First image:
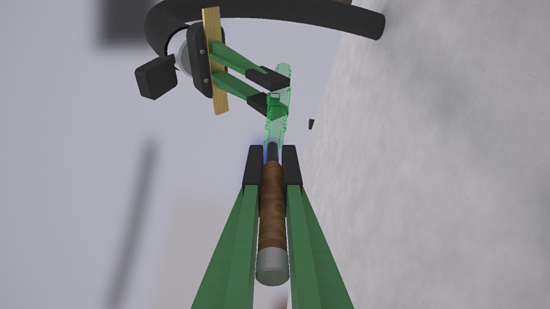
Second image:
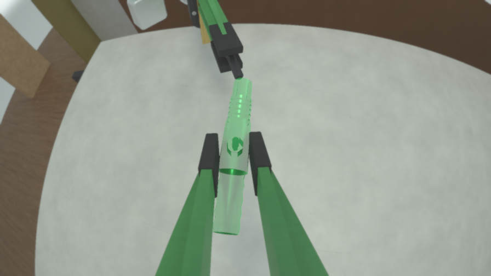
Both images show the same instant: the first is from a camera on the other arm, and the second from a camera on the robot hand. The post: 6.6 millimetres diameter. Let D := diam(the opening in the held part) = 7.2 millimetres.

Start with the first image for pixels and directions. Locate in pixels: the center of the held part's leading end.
(273, 144)

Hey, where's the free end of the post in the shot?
(272, 146)

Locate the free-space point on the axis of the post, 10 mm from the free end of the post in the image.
(272, 139)

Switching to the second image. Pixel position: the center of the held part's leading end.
(243, 83)

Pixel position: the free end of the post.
(239, 77)

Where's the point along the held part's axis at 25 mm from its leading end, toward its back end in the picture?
(239, 115)

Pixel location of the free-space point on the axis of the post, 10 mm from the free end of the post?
(243, 88)

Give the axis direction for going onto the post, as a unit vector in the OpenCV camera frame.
[-0.30, -0.85, 0.43]

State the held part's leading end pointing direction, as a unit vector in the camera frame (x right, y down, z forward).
[0.10, -0.93, 0.37]

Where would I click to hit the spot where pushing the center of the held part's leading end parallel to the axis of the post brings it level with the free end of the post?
(240, 77)

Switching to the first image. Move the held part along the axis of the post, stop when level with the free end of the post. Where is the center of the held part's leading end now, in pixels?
(273, 147)

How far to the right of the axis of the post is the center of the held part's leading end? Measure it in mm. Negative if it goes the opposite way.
0.7

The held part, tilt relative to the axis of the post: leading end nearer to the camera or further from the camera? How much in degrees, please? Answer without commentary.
23° further
